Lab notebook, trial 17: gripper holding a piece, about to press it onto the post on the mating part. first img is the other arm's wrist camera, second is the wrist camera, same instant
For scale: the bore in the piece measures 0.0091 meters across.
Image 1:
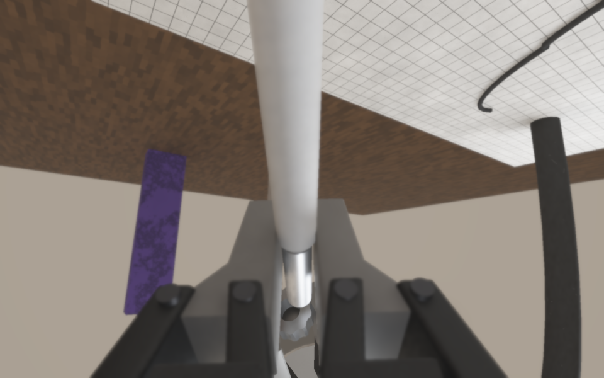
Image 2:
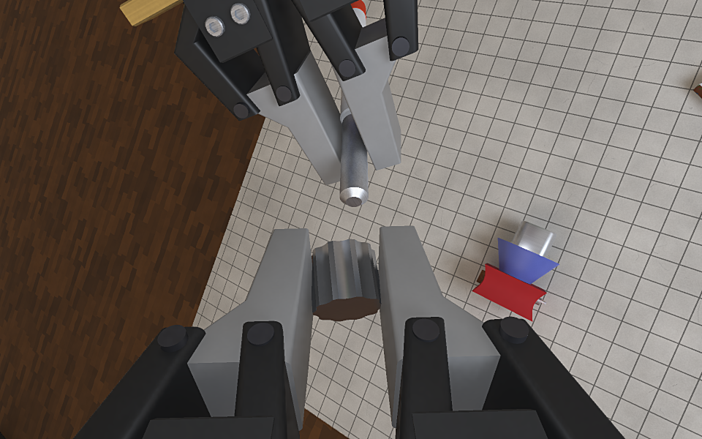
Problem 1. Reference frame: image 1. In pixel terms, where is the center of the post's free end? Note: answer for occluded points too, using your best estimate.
(299, 297)
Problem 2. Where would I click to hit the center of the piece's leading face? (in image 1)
(289, 309)
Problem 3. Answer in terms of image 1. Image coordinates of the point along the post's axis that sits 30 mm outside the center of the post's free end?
(300, 327)
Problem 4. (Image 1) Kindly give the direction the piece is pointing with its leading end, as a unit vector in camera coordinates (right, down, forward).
[-0.09, -0.57, -0.82]
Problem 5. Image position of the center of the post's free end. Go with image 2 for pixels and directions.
(353, 202)
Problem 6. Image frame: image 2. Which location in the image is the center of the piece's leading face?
(342, 255)
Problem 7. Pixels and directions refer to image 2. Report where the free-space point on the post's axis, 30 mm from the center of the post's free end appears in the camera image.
(353, 294)
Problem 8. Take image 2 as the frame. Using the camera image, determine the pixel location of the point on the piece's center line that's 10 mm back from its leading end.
(345, 288)
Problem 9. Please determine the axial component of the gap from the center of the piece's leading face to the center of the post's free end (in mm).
16.2
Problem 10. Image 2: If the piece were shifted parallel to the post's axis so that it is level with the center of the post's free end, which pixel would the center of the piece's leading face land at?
(343, 210)
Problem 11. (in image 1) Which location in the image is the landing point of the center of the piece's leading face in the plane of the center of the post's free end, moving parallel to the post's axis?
(287, 291)
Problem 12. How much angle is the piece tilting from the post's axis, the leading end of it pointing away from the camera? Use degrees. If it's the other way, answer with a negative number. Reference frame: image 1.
-7
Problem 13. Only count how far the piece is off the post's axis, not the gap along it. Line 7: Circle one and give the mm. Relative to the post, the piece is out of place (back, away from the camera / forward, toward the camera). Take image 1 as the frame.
Back, away from the camera, 2.7 mm
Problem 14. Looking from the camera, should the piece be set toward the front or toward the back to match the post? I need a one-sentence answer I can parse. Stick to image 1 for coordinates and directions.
It should be set toward the front.
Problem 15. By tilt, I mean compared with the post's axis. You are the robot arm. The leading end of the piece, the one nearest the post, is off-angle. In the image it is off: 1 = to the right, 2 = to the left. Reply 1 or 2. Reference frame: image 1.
2
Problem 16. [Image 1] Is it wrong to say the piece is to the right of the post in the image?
Yes
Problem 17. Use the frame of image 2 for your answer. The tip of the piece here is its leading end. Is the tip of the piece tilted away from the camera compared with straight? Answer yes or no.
no
